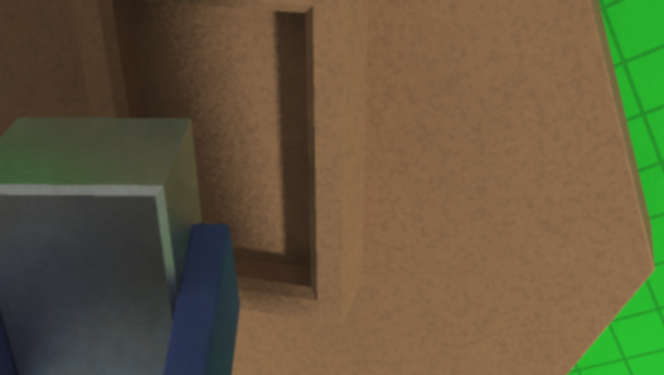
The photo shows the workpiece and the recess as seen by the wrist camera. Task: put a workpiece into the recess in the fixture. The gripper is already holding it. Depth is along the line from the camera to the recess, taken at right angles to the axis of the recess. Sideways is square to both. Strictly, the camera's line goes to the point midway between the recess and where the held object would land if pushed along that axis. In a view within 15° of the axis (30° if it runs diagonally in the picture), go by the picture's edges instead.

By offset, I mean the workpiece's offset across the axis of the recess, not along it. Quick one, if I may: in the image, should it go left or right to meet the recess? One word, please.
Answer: right
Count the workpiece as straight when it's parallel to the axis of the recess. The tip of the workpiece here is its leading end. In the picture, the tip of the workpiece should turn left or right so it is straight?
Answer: right
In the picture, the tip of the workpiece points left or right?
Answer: left
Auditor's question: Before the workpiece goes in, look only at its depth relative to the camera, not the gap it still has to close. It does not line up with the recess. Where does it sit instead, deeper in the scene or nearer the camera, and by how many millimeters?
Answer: Deeper in the scene, 8 mm
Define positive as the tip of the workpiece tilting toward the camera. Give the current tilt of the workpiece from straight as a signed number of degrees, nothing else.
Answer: -10
